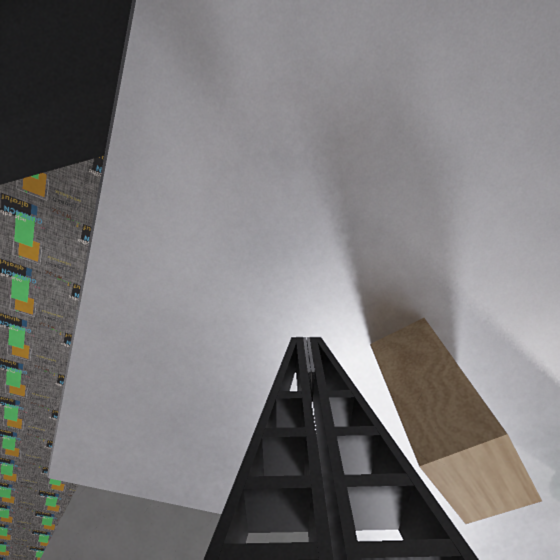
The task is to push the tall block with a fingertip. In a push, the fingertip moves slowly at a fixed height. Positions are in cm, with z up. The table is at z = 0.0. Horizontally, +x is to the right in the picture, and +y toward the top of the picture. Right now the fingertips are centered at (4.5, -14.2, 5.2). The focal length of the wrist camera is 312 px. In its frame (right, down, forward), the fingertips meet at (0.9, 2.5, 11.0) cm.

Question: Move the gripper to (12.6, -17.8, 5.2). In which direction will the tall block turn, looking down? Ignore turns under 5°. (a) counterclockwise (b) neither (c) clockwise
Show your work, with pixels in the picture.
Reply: The push goes from (305, 351) to (499, 415).
In the picture, it goes mostly right.
The center of mass is at (442, 411). Projected to the push's height, it's at (461, 445).
The push's line passes above the center of mass.
Pushing right, above the center of mass, turns it clockwise.
Answer: c

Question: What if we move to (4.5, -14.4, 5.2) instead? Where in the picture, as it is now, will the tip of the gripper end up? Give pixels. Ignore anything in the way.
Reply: (306, 355)
